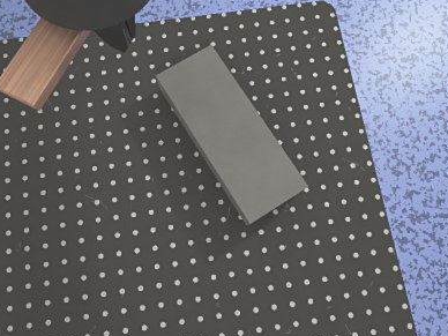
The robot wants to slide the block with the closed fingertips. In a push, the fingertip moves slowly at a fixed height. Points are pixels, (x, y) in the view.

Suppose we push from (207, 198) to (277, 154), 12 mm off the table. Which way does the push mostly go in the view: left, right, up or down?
right

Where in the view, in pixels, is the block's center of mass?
(228, 134)

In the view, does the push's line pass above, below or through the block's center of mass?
Below it

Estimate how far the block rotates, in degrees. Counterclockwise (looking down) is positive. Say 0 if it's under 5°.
41
